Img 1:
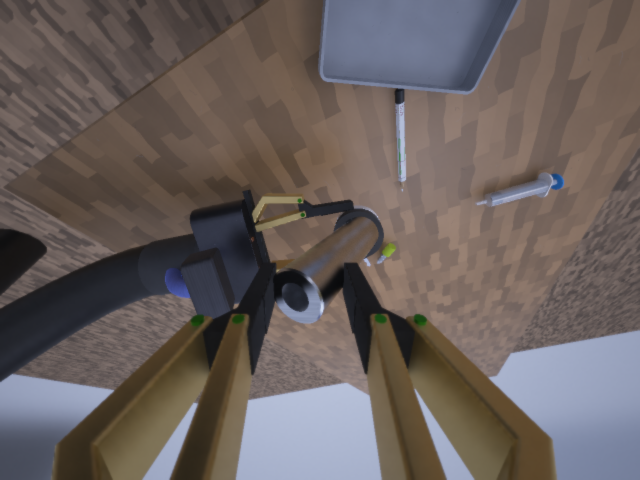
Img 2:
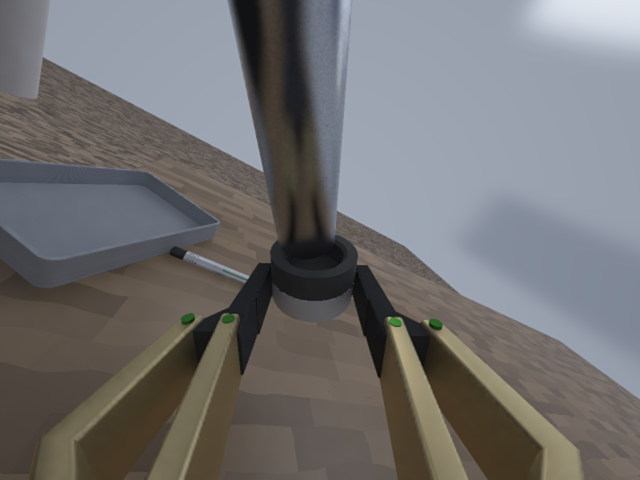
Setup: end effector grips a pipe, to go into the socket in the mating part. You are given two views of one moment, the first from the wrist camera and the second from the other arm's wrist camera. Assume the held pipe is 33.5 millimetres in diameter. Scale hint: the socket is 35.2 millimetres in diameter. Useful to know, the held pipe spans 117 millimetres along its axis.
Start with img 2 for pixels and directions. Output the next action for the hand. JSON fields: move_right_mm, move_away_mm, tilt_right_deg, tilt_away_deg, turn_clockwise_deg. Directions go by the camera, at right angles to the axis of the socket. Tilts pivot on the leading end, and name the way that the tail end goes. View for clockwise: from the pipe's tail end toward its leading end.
{"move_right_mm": 4.8, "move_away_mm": -3.7, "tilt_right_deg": 3, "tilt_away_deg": 19, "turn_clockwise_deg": 0}
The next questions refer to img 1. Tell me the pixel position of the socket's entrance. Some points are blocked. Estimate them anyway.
x=358, y=235
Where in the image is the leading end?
x=361, y=233
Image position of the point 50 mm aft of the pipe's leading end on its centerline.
x=341, y=251
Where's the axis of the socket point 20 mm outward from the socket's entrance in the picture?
x=358, y=243
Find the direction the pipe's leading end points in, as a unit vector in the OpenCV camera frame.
[0.48, -0.28, 0.83]
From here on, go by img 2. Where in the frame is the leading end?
x=306, y=236
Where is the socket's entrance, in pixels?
x=314, y=250
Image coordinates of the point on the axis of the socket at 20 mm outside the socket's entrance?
x=315, y=218
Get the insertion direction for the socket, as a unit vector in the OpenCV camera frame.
[-0.04, 0.89, 0.45]
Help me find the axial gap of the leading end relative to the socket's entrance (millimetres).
6.9 mm
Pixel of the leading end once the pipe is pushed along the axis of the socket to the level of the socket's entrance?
x=306, y=246
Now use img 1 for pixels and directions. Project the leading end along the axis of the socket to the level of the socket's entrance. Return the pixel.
x=360, y=230
